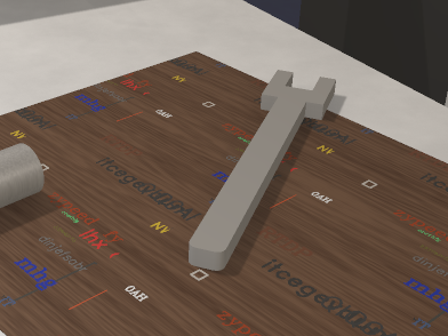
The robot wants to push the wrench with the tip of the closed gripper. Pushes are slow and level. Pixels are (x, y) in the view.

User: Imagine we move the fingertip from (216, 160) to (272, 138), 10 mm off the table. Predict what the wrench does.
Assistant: It slides along with almost no turn.
